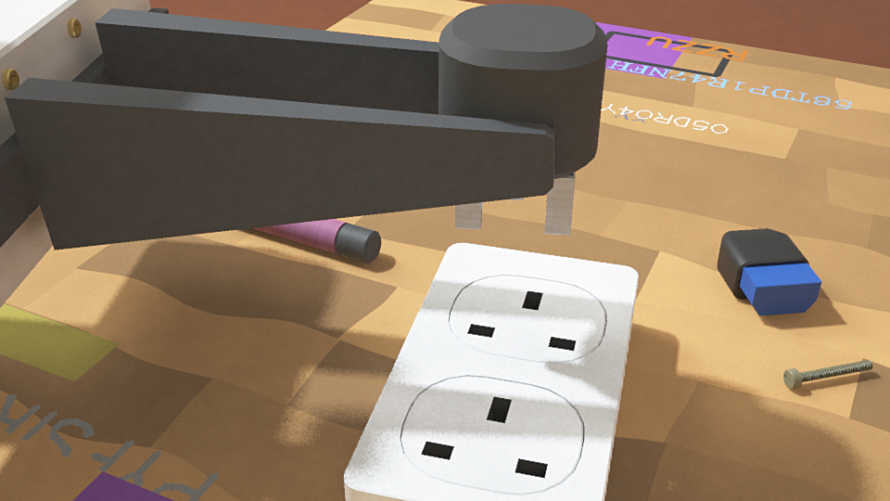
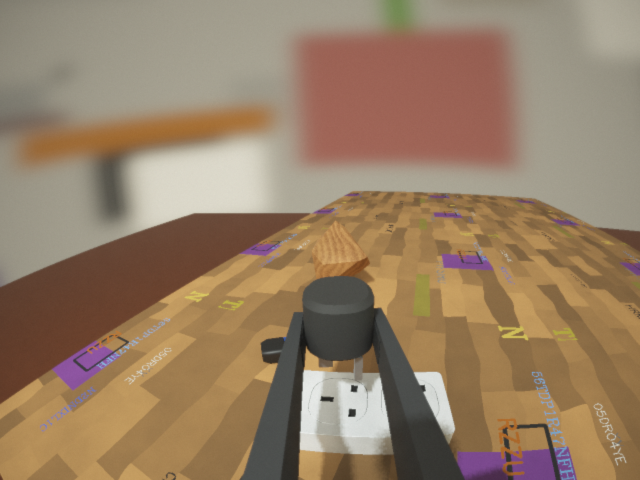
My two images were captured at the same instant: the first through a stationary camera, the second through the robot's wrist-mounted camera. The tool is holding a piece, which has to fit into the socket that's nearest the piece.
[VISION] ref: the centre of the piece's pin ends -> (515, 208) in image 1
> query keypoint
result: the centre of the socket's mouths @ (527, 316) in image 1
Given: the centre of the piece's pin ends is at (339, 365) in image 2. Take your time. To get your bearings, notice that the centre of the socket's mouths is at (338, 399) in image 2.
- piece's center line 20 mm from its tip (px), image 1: (518, 138)
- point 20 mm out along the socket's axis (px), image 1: (531, 255)
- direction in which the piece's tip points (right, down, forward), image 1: [0.00, 0.83, 0.56]
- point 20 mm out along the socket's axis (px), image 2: (338, 378)
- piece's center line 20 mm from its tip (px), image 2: (338, 337)
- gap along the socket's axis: 34.8 mm
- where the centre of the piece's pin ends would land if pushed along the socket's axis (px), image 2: (340, 405)
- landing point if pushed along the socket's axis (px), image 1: (509, 316)
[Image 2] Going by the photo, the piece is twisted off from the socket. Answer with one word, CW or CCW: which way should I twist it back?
CW
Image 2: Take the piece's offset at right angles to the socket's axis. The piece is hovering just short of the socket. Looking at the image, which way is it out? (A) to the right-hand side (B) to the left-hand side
A
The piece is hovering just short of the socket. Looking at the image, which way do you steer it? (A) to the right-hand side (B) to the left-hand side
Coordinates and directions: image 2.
B
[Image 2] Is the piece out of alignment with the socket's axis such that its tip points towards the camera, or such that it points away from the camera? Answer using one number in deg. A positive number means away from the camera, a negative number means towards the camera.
0
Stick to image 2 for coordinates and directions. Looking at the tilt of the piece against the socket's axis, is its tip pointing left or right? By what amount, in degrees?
0 deg
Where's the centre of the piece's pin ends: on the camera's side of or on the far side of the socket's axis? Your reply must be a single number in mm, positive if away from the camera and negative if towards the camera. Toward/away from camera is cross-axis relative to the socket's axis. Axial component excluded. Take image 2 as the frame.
-4.9
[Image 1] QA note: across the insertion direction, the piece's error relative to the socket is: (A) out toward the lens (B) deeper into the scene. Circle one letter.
A
